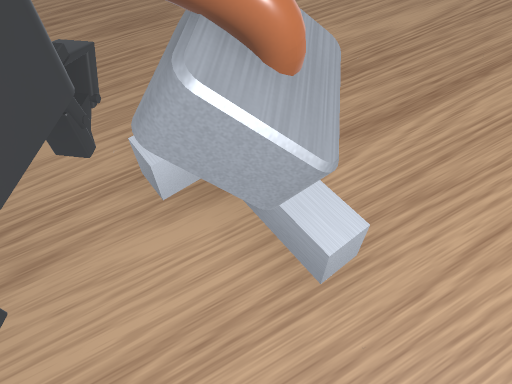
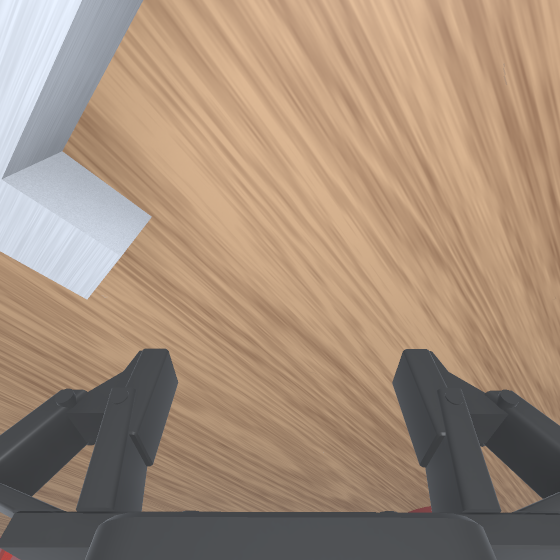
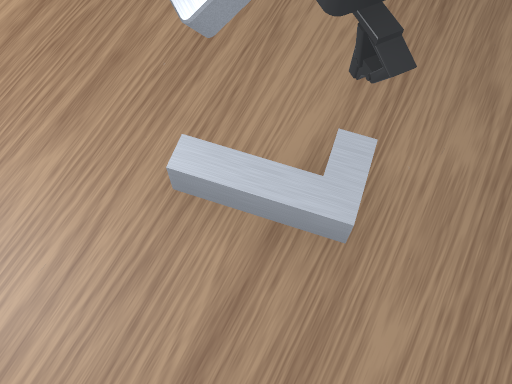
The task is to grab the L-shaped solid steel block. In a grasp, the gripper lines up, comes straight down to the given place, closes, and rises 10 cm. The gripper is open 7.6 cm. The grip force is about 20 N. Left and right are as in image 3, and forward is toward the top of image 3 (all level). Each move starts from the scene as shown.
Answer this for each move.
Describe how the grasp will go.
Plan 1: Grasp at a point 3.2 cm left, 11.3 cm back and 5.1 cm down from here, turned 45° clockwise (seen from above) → It's held firmly, and lifts cleanly.
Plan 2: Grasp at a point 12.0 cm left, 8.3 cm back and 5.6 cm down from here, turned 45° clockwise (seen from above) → It swings in the fingers, since they grip too far from its center of mass.
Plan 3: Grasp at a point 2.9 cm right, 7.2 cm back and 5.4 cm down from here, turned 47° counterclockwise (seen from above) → It slips out of the fingers as they lift.
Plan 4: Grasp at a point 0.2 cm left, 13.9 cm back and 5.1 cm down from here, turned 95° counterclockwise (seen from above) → It slips out as the fingers close.
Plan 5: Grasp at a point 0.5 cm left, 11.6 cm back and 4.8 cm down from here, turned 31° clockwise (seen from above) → A finger hits the L-shaped solid steel block on the way in.
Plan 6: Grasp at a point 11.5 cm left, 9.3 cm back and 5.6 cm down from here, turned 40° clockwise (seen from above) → It swings in the fingers, since they grip too far from its center of mass.
